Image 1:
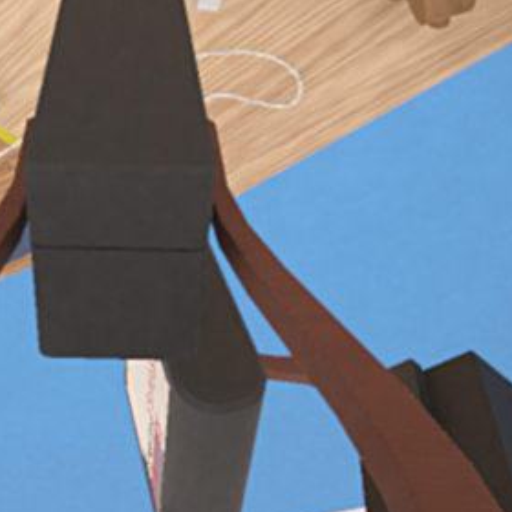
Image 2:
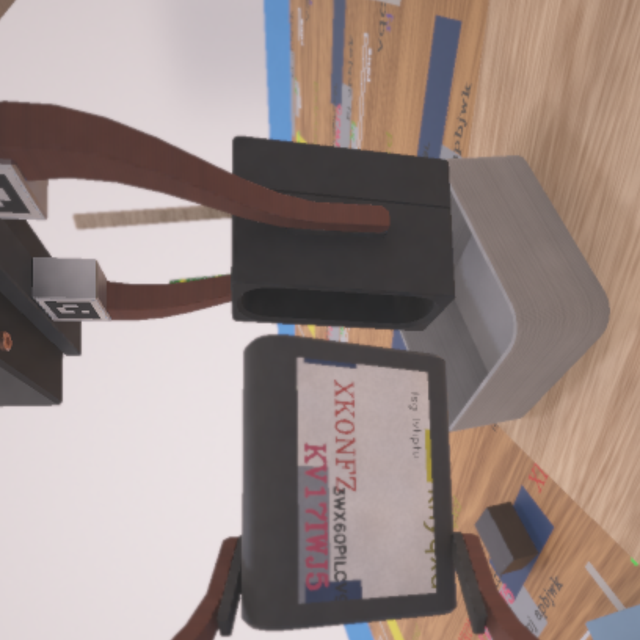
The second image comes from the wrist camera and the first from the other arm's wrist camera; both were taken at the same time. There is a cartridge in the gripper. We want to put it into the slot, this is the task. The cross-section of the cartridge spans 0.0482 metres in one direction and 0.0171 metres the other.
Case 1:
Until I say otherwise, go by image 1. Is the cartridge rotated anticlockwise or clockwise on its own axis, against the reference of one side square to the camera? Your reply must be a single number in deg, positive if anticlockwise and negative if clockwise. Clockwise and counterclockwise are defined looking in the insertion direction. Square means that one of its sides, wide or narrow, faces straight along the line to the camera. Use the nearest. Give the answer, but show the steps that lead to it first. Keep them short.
Across its leading end, its midline runs from (153, 294) to (224, 282)
Square to the camera, that would run from (152, 282) to (226, 294)
So it's rolled about 22° clockwise
Final answer: -22
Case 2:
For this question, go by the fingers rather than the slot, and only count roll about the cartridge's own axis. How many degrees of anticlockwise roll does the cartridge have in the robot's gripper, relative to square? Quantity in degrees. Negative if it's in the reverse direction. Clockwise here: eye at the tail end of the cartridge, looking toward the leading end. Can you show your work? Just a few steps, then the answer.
Across its leading end, its midline runs from (153, 294) to (224, 282)
Square in the fingers, that would run from (152, 281) to (226, 295)
So it's rolled about 25° clockwise
Final answer: -25
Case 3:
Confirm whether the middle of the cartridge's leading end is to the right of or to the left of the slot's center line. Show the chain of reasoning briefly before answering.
Leading end at (189, 288), slot at (119, 222)
Gap along the axis ≈ 16.8 mm
Pushed straight in, it lands at (194, 227)
Its miss has a component of 75.5 px to the right
Scale that way ≈ 5.26 px/mm
Offset = 75.5 / 5.26 = 14.4 mm
Final answer: Right
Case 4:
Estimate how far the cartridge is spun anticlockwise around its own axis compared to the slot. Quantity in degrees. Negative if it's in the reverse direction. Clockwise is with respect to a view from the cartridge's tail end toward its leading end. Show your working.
Across its leading end, its midline runs from (153, 294) to (224, 282)
Matched to the slot, that would run from (152, 287) to (226, 289)
So it's rolled about 13° clockwise
Final answer: -13
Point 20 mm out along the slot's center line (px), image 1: (118, 294)
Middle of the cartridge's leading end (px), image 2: (348, 354)
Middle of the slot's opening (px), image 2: (339, 310)
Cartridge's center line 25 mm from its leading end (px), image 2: (350, 462)
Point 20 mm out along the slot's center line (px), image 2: (340, 384)
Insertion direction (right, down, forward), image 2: [-0.02, -0.99, 0.13]
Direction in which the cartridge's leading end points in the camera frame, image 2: [-0.02, -0.99, 0.13]
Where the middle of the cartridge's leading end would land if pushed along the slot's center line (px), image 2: (347, 285)
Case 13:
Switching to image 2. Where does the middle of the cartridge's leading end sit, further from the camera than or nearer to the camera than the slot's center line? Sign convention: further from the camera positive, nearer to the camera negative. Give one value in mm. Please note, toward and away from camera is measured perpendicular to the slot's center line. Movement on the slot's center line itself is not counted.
-14.2
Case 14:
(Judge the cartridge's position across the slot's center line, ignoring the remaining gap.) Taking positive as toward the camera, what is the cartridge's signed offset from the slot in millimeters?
+14.2 mm
